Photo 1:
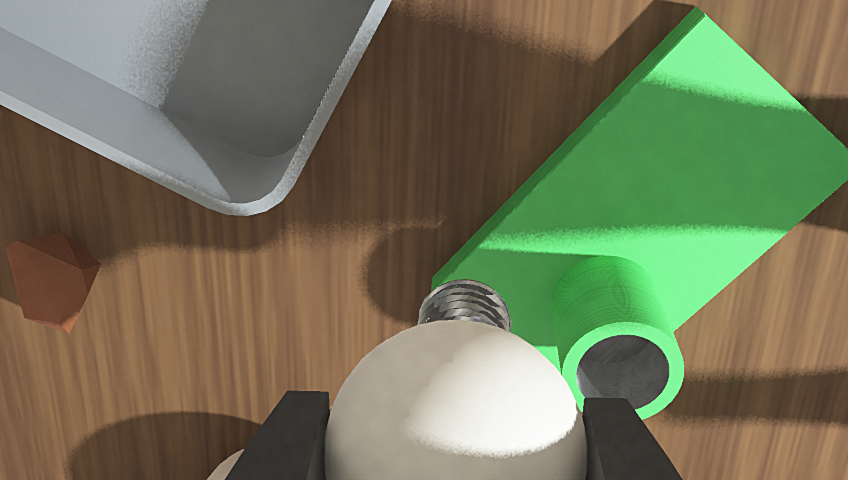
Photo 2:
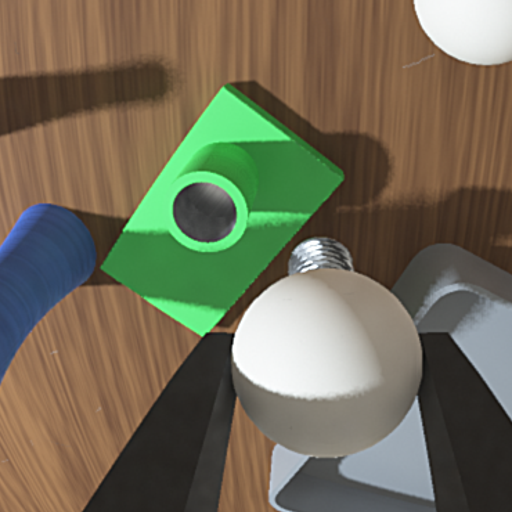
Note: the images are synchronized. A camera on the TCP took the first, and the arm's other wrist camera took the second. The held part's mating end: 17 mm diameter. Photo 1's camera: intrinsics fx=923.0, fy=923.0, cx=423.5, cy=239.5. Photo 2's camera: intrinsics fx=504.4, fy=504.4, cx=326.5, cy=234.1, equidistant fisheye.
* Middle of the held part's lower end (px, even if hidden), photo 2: (320, 263)

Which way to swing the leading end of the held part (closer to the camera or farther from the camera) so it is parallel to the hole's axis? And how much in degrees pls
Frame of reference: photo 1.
Closer, 1°
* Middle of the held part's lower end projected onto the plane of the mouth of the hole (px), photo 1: (465, 308)
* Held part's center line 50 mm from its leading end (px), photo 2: (329, 402)
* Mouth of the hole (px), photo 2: (204, 213)
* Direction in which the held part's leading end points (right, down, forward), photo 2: [-0.04, -0.46, 0.89]

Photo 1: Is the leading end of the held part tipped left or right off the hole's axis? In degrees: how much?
Right, 1°

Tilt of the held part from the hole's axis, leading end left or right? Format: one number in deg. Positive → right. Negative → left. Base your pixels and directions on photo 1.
1
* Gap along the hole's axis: 3.2 mm
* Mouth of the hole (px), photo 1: (622, 374)
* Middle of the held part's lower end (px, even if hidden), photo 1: (465, 317)
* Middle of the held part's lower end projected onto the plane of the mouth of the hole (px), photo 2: (320, 257)
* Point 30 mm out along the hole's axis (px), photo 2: (175, 271)
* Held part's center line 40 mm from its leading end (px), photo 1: (454, 455)

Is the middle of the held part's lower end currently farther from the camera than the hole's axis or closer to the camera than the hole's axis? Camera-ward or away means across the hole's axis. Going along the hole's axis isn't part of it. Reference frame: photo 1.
Closer

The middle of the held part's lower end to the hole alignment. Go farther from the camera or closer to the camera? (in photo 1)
Farther
